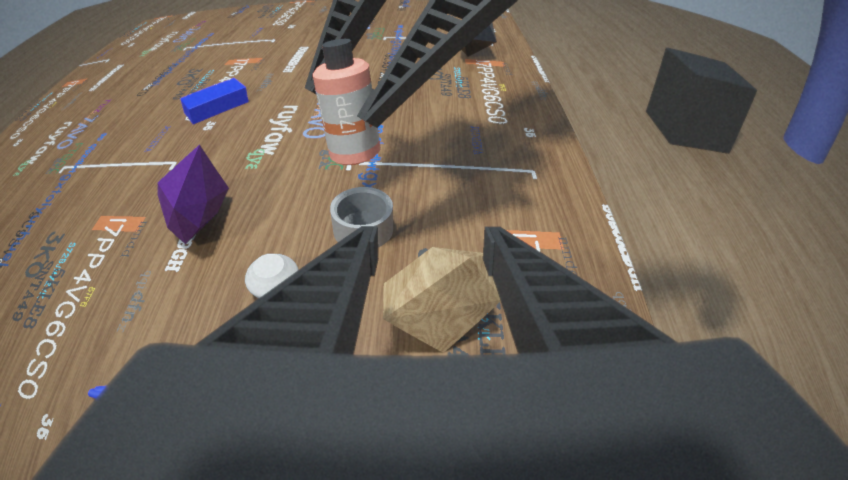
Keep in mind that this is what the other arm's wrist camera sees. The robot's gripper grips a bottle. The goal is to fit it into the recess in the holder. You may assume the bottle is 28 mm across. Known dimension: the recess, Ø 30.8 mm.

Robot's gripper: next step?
Tilt the bottle's upper end 5.9 degrees right and 5.7 degrees towards the camera, pivoting on its leading end. Move the bottle 1.2 mm right and 5.4 mm away from the camera. Then push it straight in.

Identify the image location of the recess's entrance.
[361, 206]

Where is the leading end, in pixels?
[355, 153]

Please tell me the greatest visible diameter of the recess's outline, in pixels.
50 px

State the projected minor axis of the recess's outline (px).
33 px

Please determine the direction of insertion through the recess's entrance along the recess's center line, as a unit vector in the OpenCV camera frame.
[-0.04, 0.71, 0.71]

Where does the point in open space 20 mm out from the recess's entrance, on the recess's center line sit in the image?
[359, 180]

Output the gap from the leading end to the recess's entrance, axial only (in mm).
42.4 mm

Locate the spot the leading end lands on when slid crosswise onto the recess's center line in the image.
[357, 148]
